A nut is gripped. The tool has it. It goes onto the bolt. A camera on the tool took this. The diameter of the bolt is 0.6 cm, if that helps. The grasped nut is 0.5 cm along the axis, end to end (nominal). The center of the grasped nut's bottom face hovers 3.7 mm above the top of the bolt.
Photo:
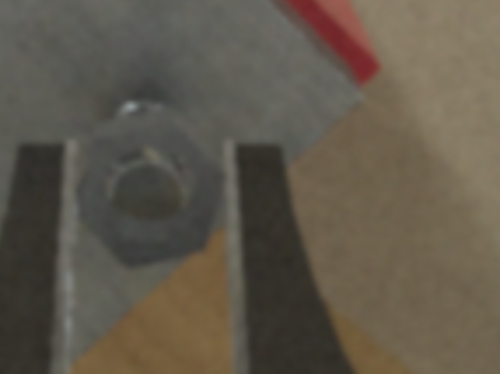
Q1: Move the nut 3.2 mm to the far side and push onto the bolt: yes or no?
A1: No. Tilt the nut's back end 6° to the far side, pivoting on its leading end. Then make that move, and guide it straight on.
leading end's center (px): [150, 175]
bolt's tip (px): [147, 197]
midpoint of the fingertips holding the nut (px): [149, 161]
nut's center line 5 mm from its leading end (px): [150, 195]
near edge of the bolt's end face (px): [144, 160]
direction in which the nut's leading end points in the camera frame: [0.01, -0.08, 1.00]
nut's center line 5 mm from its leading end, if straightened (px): [152, 202]
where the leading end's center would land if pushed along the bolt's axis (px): [148, 157]
